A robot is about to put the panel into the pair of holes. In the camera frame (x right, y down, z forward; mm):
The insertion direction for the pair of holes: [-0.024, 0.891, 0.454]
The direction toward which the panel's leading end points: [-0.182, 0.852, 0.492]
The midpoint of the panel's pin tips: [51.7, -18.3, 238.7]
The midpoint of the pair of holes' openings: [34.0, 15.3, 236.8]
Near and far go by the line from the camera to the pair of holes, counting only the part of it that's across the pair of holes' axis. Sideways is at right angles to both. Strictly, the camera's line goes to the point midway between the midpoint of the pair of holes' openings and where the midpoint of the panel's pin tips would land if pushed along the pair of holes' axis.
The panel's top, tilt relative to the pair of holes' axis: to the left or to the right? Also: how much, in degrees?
10° right
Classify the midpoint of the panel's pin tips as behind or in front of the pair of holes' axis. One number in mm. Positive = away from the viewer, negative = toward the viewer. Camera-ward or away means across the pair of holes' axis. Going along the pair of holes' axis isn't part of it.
20.1
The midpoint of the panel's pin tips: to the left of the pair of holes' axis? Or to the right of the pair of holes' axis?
right
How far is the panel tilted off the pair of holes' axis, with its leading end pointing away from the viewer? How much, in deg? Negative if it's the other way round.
1
